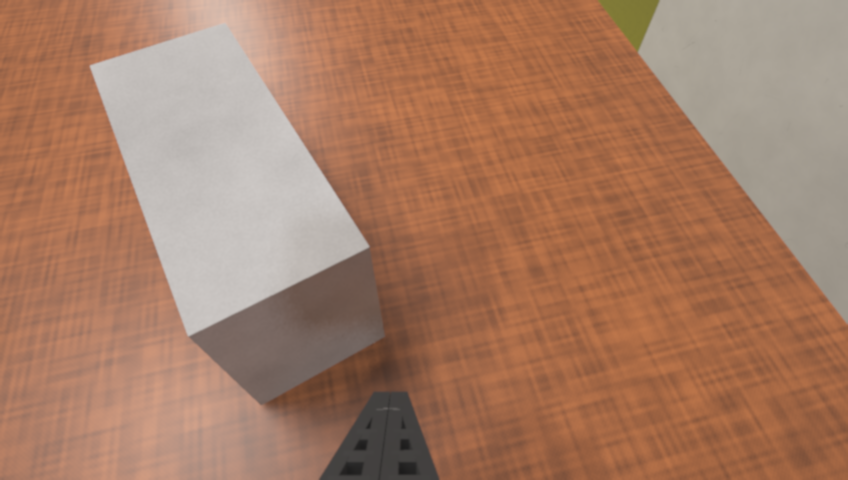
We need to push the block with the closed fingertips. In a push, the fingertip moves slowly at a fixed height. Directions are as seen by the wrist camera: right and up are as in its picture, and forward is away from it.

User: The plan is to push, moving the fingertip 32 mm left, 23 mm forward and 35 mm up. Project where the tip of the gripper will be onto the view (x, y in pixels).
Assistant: (289, 261)

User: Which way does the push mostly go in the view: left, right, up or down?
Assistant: up

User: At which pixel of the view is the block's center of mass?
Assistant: (242, 205)

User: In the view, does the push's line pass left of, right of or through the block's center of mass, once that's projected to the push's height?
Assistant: Through it

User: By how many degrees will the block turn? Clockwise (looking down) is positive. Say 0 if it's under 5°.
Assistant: 0
